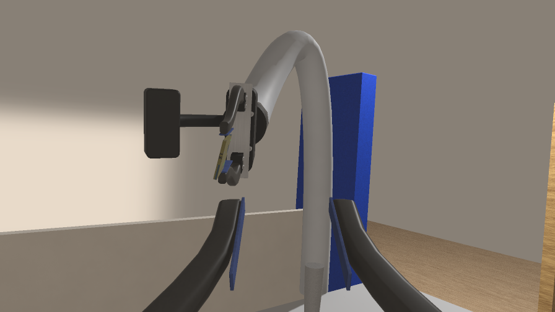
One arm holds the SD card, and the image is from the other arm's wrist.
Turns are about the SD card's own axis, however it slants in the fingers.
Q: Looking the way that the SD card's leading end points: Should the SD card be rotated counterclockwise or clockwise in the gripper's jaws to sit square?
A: Clockwise
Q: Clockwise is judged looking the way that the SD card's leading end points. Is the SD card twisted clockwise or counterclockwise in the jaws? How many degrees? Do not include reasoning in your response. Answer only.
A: Counterclockwise, 12 degrees
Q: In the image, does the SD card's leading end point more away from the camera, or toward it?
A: Toward
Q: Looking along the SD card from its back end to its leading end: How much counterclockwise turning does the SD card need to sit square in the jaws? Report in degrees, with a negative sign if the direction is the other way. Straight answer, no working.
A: -12
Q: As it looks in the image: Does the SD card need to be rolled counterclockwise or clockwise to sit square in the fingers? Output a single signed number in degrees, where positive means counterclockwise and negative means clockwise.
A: 12
